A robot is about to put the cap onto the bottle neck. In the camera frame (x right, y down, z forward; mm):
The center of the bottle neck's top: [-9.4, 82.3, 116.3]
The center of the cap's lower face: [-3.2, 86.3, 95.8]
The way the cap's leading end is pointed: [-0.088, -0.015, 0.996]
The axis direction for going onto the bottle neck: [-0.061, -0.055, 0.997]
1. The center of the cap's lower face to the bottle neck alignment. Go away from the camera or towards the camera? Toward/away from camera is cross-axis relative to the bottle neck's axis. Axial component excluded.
Towards
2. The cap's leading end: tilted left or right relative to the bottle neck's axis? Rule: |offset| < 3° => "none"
none
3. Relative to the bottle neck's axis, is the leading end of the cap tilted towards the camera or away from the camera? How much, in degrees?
Away, 2°
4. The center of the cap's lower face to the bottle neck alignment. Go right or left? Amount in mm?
Left, 4.8 mm
